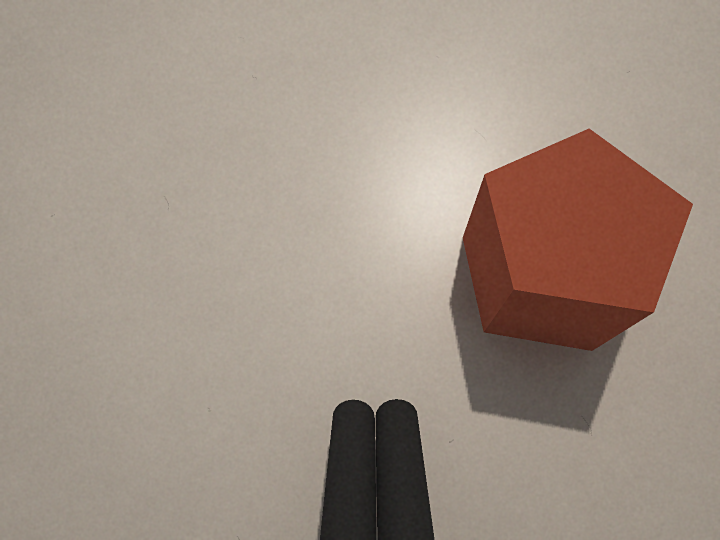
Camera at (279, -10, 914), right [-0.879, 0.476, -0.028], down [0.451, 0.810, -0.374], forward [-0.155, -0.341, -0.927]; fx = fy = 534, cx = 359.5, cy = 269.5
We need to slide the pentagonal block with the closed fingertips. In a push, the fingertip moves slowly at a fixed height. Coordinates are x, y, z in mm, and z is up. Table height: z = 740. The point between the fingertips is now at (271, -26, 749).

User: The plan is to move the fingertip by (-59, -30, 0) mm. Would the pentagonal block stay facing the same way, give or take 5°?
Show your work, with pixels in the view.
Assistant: The push goes from (375, 420) to (485, 251).
In the view, it goes mostly up.
The center of mass is at (561, 249). Projected to the push's height, it's at (550, 263).
The push's line passes left of the center of mass.
Pushing up, left of the center of mass, turns it clockwise.
Answer: No.

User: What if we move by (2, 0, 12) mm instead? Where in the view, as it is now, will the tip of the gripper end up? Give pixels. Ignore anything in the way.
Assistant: (367, 419)
